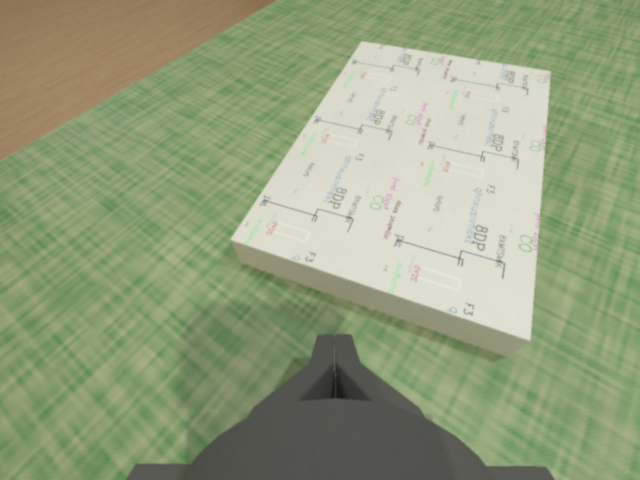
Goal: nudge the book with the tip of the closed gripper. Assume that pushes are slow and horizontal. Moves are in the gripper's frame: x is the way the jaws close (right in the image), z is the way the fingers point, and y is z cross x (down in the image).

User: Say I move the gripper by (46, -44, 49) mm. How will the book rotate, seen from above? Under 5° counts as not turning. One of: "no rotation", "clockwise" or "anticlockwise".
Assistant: anticlockwise
